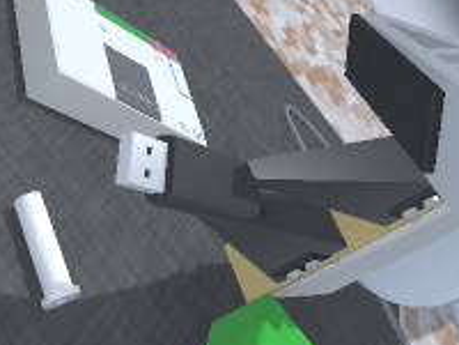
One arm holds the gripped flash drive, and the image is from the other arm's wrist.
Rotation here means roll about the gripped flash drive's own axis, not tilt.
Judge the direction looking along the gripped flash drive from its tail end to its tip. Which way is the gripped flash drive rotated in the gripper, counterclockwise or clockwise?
counterclockwise
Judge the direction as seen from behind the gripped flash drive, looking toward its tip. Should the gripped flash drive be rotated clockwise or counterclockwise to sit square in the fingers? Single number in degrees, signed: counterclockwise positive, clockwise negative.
-26
